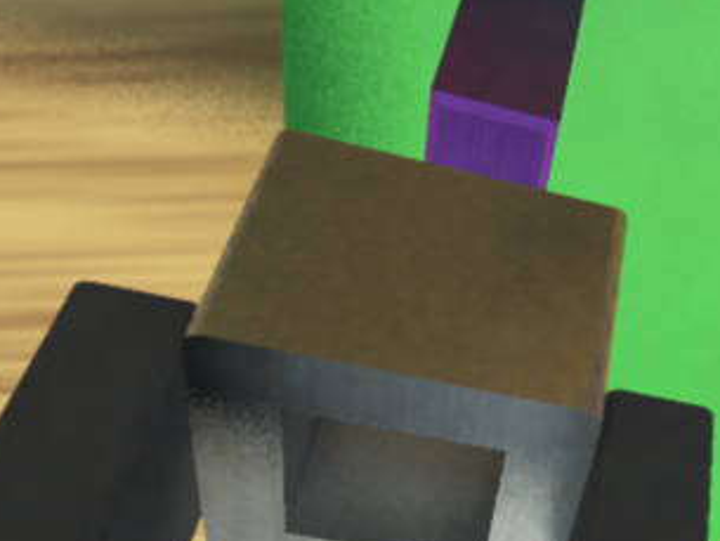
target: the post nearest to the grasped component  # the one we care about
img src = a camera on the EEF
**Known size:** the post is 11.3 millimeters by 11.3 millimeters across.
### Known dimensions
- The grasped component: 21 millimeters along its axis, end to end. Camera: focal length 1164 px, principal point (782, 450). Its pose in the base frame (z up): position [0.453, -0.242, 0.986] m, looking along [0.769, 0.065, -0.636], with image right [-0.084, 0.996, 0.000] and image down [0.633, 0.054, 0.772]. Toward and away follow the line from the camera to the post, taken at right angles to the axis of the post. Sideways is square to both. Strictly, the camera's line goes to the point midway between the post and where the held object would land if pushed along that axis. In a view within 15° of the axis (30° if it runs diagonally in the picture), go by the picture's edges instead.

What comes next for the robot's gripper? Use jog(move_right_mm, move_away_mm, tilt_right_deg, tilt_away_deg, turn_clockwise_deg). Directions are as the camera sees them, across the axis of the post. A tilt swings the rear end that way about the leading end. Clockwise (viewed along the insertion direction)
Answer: jog(0.6, 1.1, 0, 0, 0)
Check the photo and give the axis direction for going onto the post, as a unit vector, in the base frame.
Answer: [0.00, 0.00, -1.00]
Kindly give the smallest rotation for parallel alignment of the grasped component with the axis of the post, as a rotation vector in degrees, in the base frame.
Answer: [0, 0, 0]
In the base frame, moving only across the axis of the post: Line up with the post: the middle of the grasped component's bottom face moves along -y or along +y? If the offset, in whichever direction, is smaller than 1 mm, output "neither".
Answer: neither
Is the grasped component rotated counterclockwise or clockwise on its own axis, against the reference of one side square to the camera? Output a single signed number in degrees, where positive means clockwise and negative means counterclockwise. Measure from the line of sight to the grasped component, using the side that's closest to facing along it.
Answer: -6
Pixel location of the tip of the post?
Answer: (487, 162)
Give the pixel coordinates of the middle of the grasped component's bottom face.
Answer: (445, 290)
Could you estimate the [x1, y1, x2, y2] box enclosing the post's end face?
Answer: [429, 105, 547, 214]
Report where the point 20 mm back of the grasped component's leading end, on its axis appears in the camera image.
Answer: (392, 487)
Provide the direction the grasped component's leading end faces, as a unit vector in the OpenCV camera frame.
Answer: [0.00, -0.77, 0.64]
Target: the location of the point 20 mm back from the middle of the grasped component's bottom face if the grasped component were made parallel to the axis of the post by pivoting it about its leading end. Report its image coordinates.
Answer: (392, 487)
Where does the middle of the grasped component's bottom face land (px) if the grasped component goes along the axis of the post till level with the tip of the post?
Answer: (482, 150)
